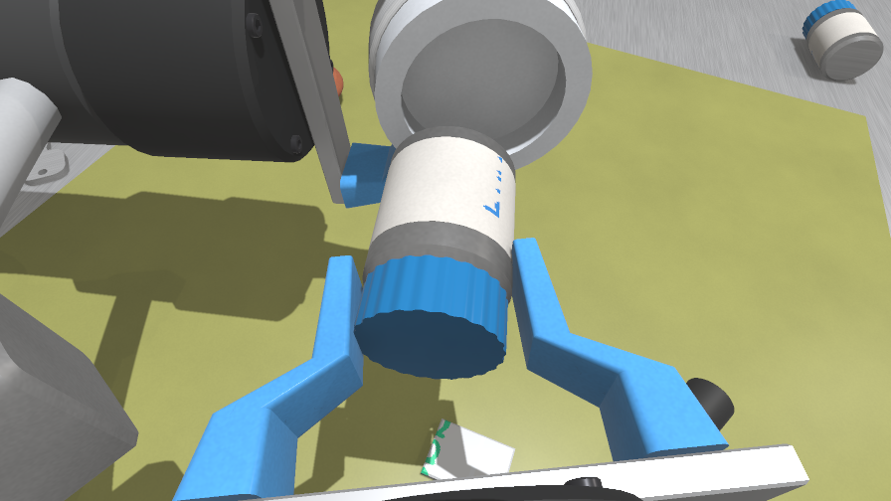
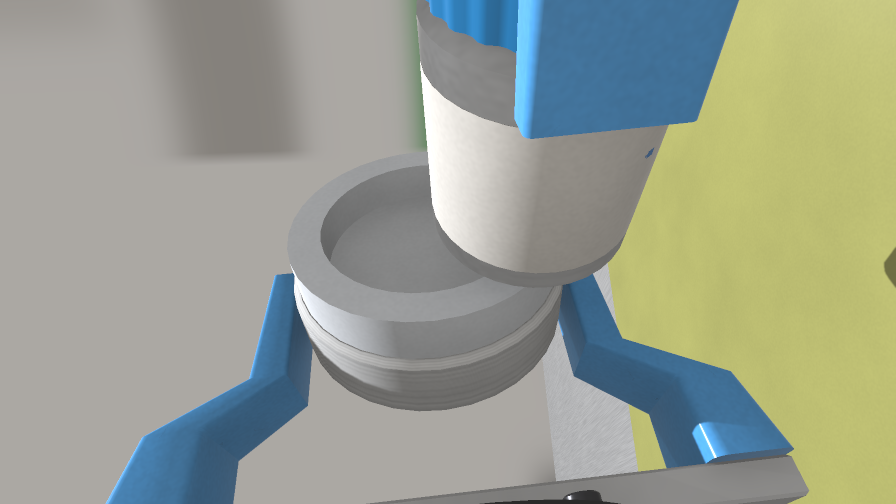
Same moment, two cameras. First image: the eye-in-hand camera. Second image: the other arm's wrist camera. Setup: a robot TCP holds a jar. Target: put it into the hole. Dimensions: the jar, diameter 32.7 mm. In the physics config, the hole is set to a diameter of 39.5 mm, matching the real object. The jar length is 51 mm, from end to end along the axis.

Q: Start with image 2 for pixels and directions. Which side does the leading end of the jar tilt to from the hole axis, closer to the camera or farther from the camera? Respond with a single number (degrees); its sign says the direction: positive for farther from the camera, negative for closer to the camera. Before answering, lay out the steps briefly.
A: If it were straight, the jar would be seen about 53° from end-on
It's seen about 42° from end-on
Its tail end leans 53 - 42 = 11° closer to the camera, so its leading end points farther from the camera
Final answer: +11
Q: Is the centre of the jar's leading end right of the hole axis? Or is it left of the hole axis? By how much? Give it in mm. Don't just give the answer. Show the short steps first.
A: Leading end at [527, 216], hole at [423, 219]
Gap along the axis ≈ 4.4 mm
Pushed straight in, it lands at [526, 235]
Its miss has a component of 101.7 px right
Scale that way ≈ 5.37 px/mm
Offset = 101.7 / 5.37 = 18.9 mm
Final answer: right, 18.9 mm
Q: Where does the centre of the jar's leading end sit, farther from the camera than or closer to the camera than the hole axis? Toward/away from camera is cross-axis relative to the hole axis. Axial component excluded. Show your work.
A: Image 2: leading end at [527, 216], hole at [423, 219]
Image 1: leading end at [453, 171], hole at [483, 99]
Let g be the gap along the axis, d the offset away from image 2's camera, and s the offset to the right in image 2
s ≈ 18.9 mm
In image 2 it looks -1.5 mm out along the axis: 0.8 g + 0.6 d - 0.08 s = -1.5
In image 1 it looks -11.7 mm across the axis (right is positive): 0.95 d - 0.32 s = -11.7
Solving: g = 4.5 mm, d = -5.9 mm
Final answer: closer
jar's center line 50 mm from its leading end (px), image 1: [429, 343]
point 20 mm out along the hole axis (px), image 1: [495, 156]
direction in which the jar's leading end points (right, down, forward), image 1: [0.11, -0.80, 0.59]
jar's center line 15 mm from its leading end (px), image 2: [536, 149]
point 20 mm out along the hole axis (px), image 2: [412, 122]
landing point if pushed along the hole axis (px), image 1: [451, 159]
